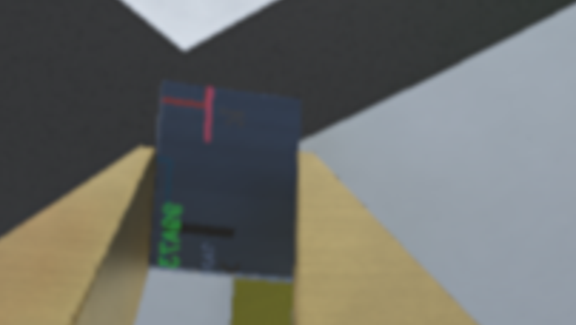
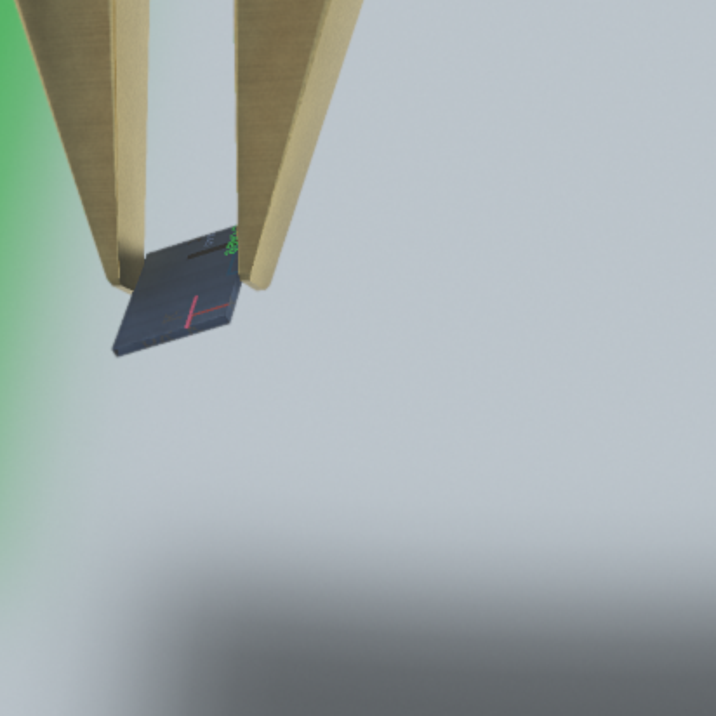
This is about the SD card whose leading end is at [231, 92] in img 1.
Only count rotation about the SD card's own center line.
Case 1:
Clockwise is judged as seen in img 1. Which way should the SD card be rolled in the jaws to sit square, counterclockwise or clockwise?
Counterclockwise

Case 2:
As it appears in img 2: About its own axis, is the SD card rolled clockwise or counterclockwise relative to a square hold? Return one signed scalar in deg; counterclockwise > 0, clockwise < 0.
17

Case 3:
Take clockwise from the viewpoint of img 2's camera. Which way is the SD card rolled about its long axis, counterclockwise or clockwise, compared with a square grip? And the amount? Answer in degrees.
Counterclockwise, 17°
